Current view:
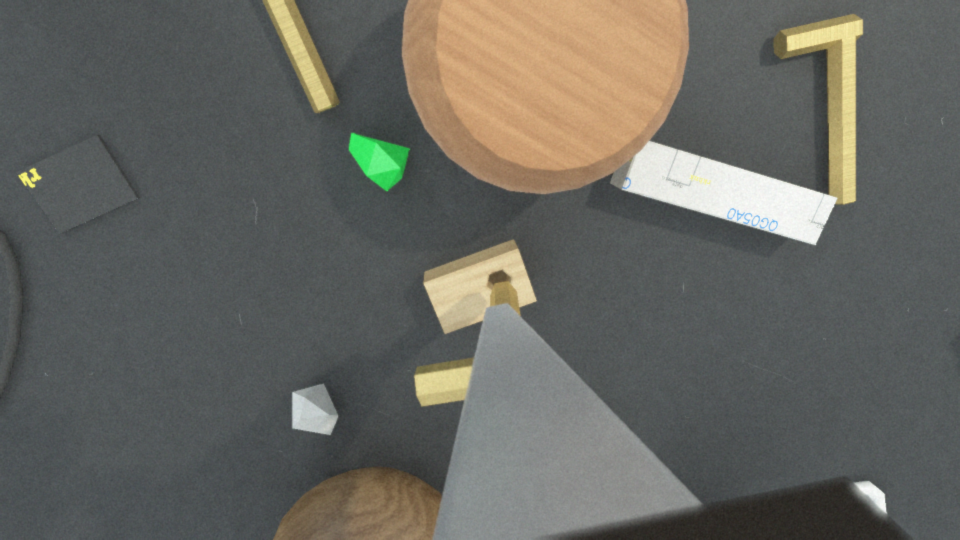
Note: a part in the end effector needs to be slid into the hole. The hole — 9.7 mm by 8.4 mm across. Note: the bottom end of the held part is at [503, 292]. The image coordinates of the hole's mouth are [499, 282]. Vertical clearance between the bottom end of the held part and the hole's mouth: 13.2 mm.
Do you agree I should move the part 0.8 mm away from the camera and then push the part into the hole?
No. Swing the part's tail end 4 degrees right and 4 degrees away from the camera, pivoting on its tip. Roll it 9 degrees counterclockwise, as seen from its tail end. Then make that move, and push it straight in.
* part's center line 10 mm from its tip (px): [504, 302]
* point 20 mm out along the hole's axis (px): [505, 302]
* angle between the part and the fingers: 6 degrees
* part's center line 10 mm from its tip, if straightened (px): [506, 303]
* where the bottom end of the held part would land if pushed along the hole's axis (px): [499, 280]
